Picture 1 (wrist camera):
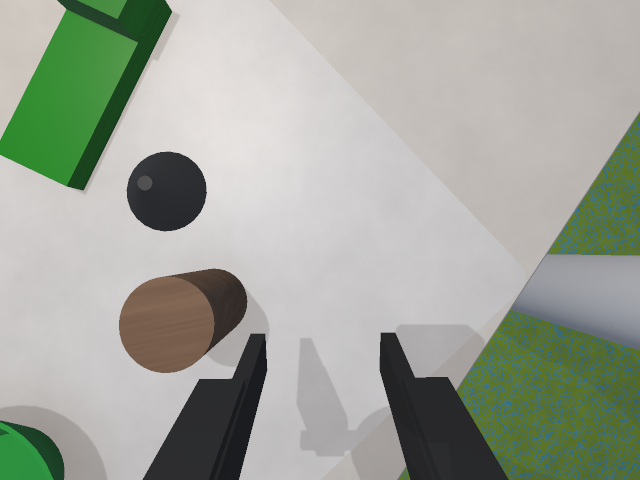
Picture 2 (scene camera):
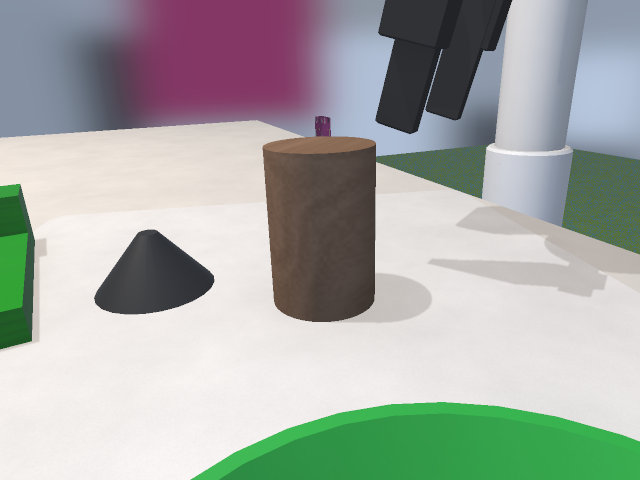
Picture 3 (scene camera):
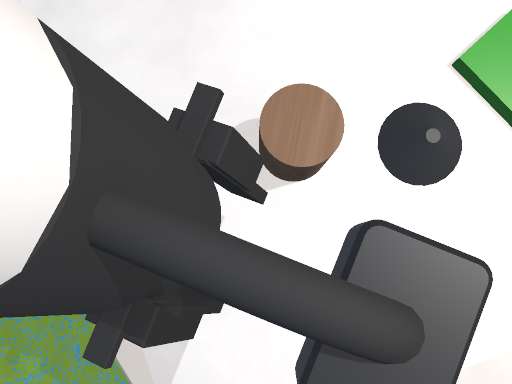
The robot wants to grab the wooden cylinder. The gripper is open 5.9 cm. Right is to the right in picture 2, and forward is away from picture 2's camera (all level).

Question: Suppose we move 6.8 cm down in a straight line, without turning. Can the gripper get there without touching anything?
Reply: Yes
